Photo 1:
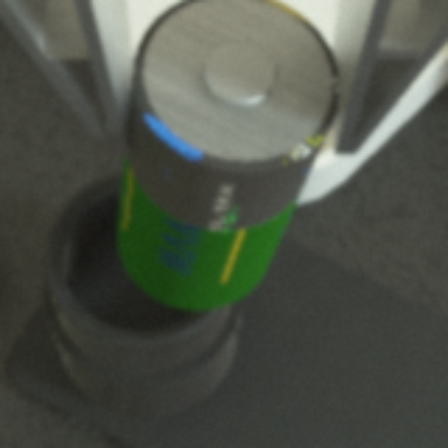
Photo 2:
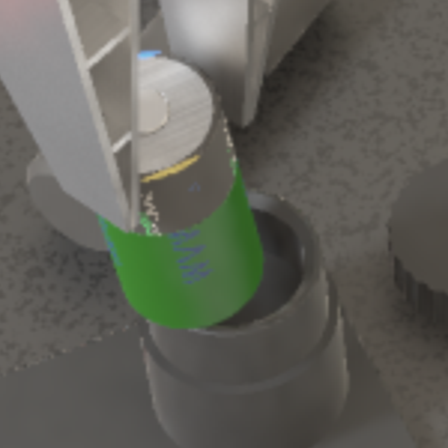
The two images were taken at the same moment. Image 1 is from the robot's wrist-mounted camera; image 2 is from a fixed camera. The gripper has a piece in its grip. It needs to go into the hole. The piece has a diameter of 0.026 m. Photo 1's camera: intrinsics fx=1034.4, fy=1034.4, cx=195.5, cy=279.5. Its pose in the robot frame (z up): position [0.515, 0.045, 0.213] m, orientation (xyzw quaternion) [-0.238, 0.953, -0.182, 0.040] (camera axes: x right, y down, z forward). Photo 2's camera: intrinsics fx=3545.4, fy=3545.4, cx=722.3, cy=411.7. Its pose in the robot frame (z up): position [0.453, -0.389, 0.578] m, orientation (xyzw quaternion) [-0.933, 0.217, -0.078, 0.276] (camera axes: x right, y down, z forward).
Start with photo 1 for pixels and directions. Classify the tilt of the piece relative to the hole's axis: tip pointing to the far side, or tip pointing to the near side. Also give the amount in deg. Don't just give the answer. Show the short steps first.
Tip at [194, 238]
50 mm back along its center line: [238, 75]
If it were straight, that would be at [198, 73]
The difference has a component of 2.4 px to the near side
At about 7.02 px/mm, that's 2.4 / 7.02 = 0.3 mm
Its tail end leans asin(0.3 / 50) = 0° that way
Answer: 0°
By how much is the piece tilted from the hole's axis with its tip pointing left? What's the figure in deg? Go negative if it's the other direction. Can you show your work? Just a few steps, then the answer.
Tip at [194, 238]
50 mm back along its center line: [238, 75]
If it were straight, that would be at [198, 73]
The difference has a component of 39.7 px right
At about 8.16 px/mm, that's 39.7 / 8.16 = 4.9 mm
Its tail end leans asin(4.9 / 50) = 6° that way, so its tip points left
Answer: 6
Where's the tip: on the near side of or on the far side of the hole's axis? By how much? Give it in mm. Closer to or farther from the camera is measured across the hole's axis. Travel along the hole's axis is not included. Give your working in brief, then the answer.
Photo 1: tip at [194, 238], hole at [140, 253]
Photo 2: tip at [192, 268], hole at [230, 259]
Let g be the gap along the axis, d the offset away from photo 1's camera, and s the offset to the right in photo 1
s ≈ 9.4 mm
In photo 1 it looks 1.7 mm out along the axis: 0.39 g + 0.92 d - 0.06 s = 1.7
In photo 2 it looks -0.6 mm out along the axis: 0.59 g - 0.56 d - 0.58 s = -0.6
Solving: g = 7.5 mm, d = -0.7 mm
Answer: 0.7 mm to the near side
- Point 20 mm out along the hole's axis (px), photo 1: [135, 204]
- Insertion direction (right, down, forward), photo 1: [-0.01, 0.37, 0.93]
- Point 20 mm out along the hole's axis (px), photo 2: [220, 193]
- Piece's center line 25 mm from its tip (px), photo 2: [168, 194]
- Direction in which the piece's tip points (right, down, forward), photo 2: [0.03, 0.48, 0.88]
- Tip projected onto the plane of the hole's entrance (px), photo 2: [196, 291]
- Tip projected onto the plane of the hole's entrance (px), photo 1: [194, 255]
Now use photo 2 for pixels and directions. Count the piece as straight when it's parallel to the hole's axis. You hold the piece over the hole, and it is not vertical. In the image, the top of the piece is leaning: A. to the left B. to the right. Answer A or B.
A
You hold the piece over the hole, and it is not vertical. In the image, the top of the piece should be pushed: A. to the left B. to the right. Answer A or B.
B
